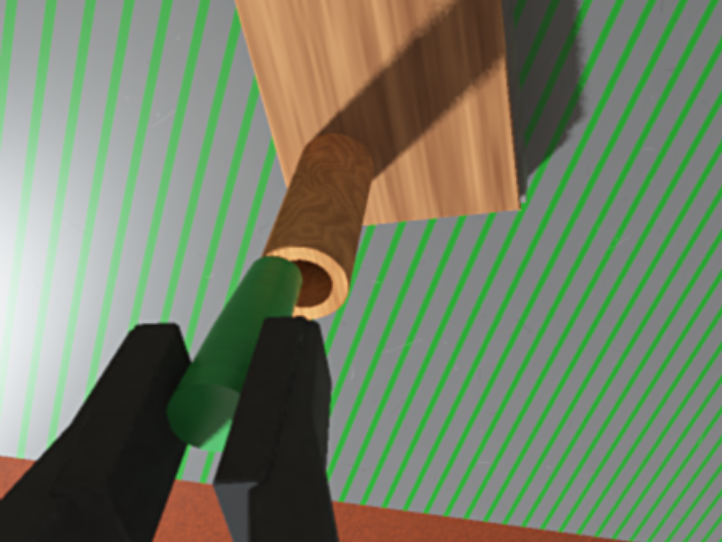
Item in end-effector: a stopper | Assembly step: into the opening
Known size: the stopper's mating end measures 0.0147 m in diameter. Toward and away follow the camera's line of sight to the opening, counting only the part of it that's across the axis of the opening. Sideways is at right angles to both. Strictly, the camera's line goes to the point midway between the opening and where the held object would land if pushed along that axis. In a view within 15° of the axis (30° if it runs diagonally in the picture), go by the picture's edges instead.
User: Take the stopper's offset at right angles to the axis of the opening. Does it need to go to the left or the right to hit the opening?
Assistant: right
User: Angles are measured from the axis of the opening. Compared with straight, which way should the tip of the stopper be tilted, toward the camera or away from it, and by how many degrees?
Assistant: Toward the camera, 4.5°
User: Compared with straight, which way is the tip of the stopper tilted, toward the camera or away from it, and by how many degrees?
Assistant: Away from the camera, 4.5°
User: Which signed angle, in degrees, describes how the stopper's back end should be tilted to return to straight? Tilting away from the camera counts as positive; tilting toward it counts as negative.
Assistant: +4.5°
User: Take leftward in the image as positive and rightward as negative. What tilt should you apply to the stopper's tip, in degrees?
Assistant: 2.8°
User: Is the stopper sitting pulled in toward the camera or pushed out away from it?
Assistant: Pulled in toward the camera, 7.3 mm.
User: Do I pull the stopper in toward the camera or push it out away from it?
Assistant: Push it out away from the camera, 7.3 mm.
